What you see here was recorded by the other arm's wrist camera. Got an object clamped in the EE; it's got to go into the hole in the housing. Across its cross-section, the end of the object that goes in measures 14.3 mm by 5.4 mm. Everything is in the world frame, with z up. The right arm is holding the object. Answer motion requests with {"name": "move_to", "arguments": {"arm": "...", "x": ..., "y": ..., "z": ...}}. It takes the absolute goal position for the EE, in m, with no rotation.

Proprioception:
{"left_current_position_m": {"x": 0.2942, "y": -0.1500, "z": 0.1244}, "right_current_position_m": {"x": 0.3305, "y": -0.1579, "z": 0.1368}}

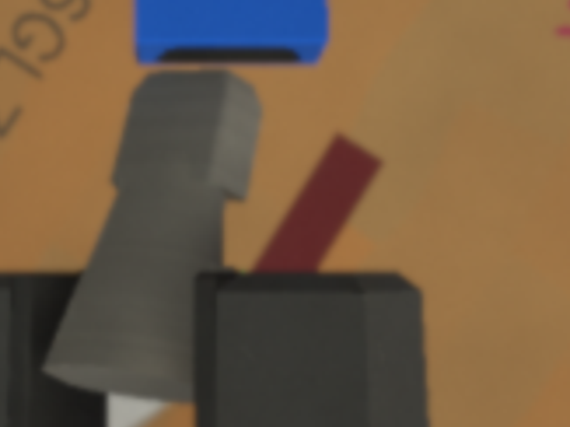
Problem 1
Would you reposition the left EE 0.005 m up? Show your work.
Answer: Now at {"x": 0.2942, "y": -0.1500, "z": 0.1244}
Move by {"x": 0.0000, "y": 0.0000, "z": 0.0050}
x: 0.2942 + 0.0000 = 0.2942
y: -0.1500 + 0.0000 = -0.1500
z: 0.1244 + 0.0050 = 0.1294
=> {"name": "move_to", "arguments": {"arm": "left", "x": 0.2942, "y": -0.1500, "z": 0.1294}}
